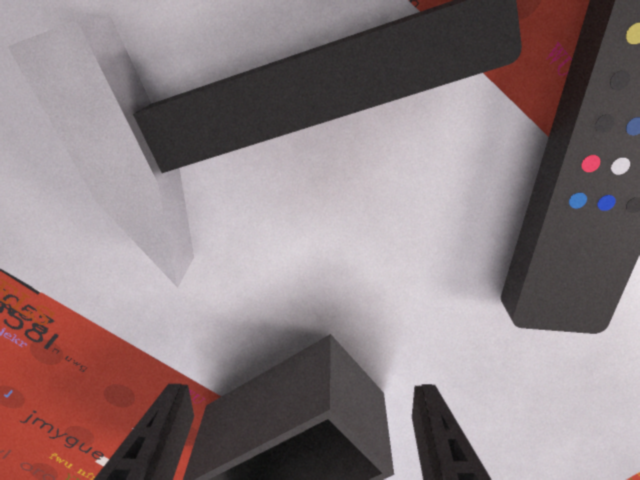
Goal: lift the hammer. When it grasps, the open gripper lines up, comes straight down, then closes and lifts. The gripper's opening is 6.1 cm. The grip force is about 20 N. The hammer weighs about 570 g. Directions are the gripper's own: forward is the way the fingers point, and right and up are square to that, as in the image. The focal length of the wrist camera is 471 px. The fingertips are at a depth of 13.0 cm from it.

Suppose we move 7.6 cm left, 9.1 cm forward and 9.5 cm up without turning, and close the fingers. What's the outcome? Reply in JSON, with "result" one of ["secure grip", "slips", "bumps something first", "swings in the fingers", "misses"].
{"result": "slips"}

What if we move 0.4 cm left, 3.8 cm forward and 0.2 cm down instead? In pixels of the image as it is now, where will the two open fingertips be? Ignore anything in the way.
(210, 322) and (384, 322)

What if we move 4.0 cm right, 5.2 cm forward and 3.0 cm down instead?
(336, 356) and (489, 356)

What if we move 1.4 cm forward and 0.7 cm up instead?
(200, 347) and (407, 347)

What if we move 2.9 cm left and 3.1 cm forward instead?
(132, 330) and (312, 330)

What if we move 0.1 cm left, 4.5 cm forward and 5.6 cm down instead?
(237, 417) and (384, 418)
